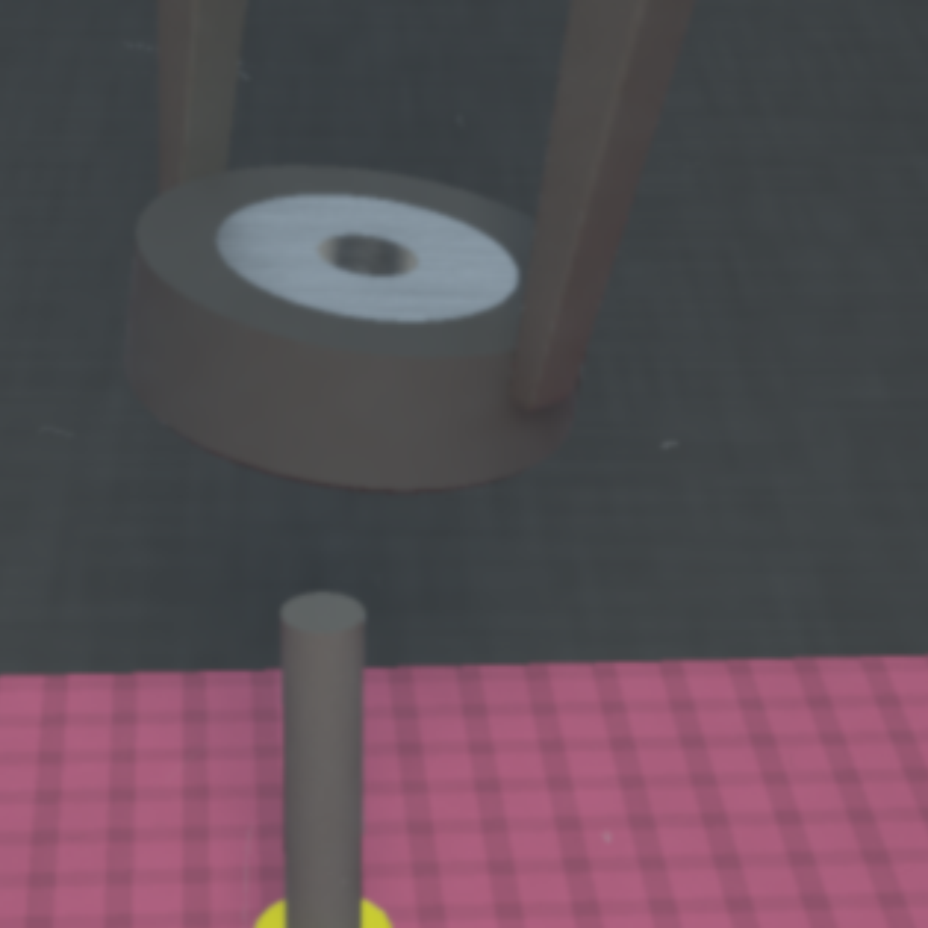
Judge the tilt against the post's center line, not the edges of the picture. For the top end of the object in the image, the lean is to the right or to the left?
right

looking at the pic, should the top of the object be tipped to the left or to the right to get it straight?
left

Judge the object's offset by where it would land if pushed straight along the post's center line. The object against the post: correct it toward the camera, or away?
away

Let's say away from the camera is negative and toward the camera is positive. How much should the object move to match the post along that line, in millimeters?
-9.2 mm

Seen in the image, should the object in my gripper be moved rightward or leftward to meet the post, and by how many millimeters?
Leftward, 3.0 mm
